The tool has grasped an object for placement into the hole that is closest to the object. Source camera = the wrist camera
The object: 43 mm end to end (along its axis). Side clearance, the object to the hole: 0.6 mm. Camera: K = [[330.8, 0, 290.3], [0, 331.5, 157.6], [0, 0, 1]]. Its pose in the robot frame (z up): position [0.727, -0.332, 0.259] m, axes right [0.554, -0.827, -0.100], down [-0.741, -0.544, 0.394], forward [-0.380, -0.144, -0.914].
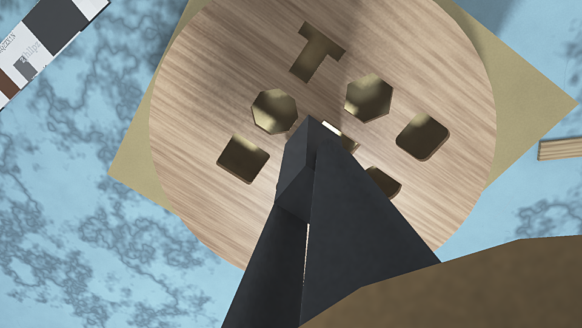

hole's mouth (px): (328, 149)
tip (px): (312, 140)
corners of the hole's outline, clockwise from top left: (324, 121), (358, 144), (332, 175), (299, 153)
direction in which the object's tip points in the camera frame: [0.07, -0.46, 0.88]
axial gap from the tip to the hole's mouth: 2.0 mm
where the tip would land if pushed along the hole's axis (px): (312, 138)

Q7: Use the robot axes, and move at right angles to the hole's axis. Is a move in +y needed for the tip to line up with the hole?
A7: no

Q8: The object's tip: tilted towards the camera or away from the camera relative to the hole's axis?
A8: towards

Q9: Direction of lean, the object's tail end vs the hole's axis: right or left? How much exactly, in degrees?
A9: right, 2°

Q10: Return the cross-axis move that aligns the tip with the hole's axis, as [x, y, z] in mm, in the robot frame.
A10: [0.1, -8.3, 0.0]

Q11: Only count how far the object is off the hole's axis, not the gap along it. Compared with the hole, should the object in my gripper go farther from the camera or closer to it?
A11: It should go farther from the camera.

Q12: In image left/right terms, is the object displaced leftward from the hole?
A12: Yes

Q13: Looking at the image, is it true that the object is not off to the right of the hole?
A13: Yes

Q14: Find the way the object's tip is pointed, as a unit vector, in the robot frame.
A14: [0.05, 0.07, -1.00]

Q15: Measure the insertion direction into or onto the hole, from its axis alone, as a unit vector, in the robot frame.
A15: [0.00, 0.00, -1.00]
